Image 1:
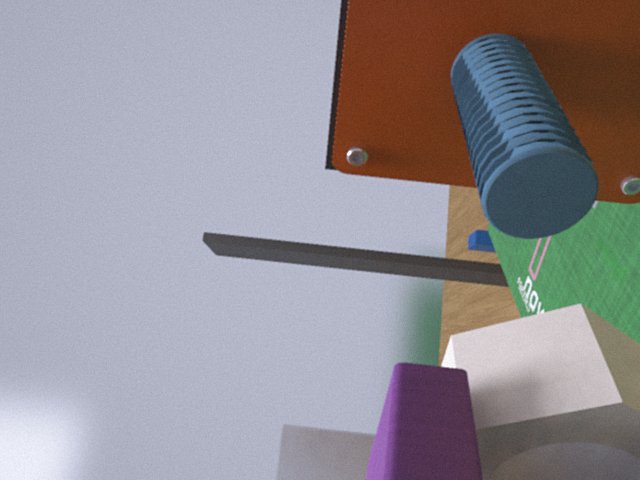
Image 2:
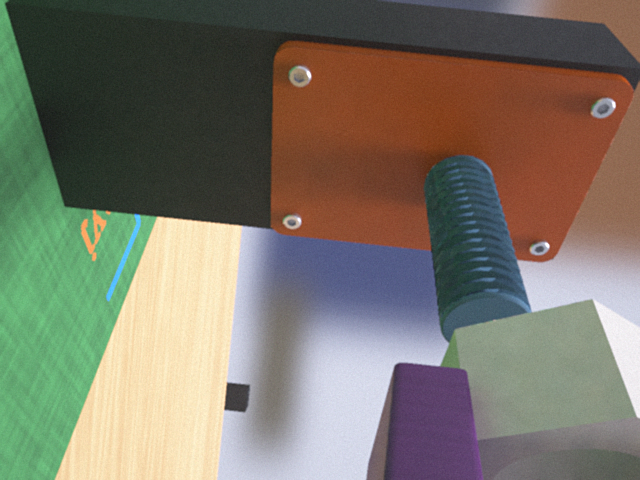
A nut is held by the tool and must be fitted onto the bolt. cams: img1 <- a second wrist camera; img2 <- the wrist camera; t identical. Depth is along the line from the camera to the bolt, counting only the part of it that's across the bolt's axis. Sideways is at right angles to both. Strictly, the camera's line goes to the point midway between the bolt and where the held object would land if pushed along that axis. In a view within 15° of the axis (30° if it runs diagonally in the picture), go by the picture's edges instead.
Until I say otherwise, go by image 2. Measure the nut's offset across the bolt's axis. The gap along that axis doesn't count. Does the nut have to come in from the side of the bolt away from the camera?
No
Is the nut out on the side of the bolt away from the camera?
No
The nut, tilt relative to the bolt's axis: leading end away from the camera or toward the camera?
toward
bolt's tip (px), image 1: [540, 198]
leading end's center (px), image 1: [538, 386]
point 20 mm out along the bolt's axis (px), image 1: [581, 303]
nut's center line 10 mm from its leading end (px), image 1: [558, 457]
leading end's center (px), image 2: [542, 372]
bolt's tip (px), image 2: [486, 327]
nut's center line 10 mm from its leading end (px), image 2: [562, 450]
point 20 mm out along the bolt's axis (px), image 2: [507, 434]
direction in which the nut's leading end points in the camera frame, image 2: [0.06, -0.70, 0.71]
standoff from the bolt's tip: 20.2 mm
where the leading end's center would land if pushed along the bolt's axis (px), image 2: [512, 262]
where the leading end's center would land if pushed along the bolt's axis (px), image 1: [508, 277]
